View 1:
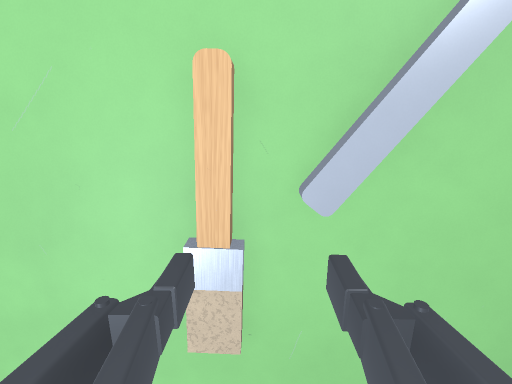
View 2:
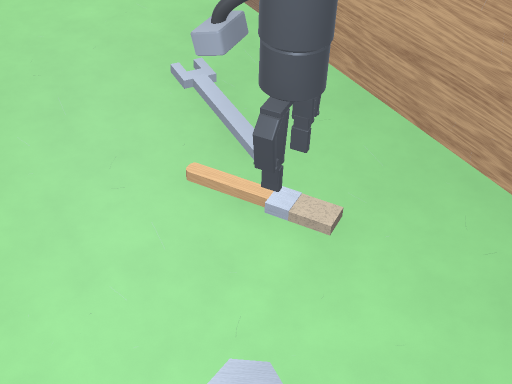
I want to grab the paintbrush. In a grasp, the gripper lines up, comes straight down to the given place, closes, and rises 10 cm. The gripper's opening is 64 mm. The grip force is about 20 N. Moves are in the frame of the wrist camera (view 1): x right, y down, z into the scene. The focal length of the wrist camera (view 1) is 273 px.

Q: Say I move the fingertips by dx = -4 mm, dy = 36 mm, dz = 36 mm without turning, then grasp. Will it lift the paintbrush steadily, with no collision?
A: No
